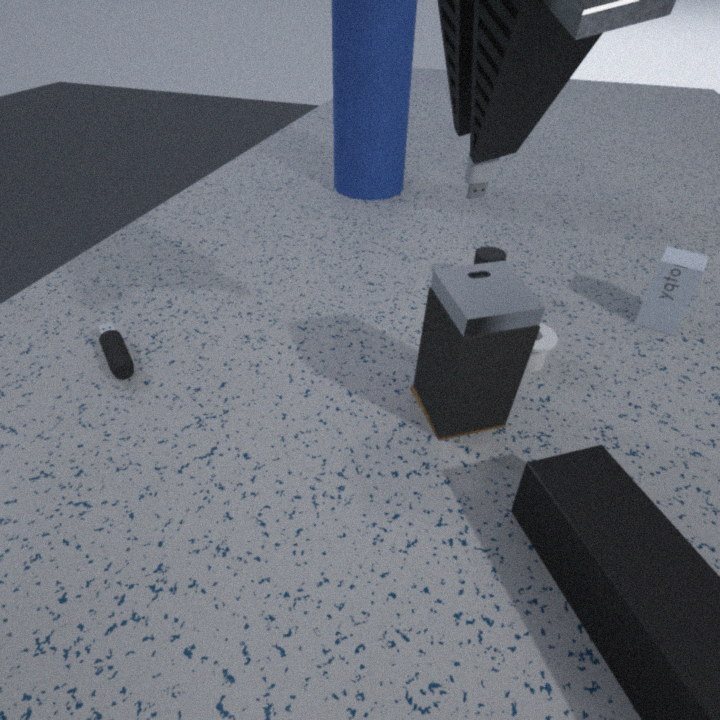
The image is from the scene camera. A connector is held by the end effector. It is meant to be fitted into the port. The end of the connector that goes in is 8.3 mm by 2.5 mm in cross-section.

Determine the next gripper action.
Roll the connector 3° clockwise, as seen from its tail end. Move the connector 8 mm to the right and 4 mm away from the viewer. Then guide it straight in.
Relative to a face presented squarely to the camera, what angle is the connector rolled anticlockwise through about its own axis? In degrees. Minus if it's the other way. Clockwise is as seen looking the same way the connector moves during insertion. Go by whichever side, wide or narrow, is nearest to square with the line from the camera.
33
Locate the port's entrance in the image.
(479, 274)
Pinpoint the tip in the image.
(475, 196)
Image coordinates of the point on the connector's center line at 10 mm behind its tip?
(480, 172)
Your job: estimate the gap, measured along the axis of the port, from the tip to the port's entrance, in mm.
38
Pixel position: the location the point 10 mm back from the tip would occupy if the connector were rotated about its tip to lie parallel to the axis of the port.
(480, 172)
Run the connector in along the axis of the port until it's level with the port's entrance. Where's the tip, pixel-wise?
(459, 276)
